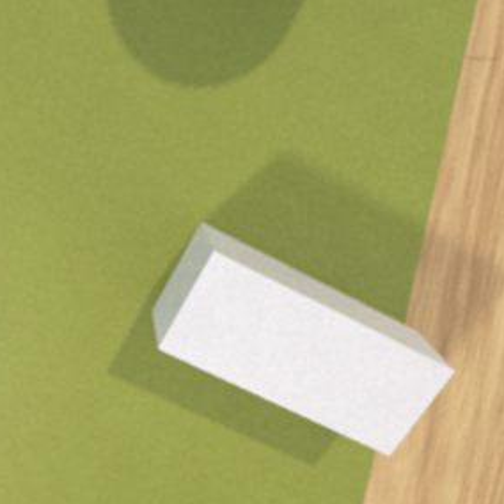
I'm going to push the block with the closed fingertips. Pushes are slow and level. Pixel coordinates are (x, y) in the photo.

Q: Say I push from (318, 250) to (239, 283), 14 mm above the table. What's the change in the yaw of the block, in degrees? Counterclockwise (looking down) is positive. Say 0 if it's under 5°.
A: 20
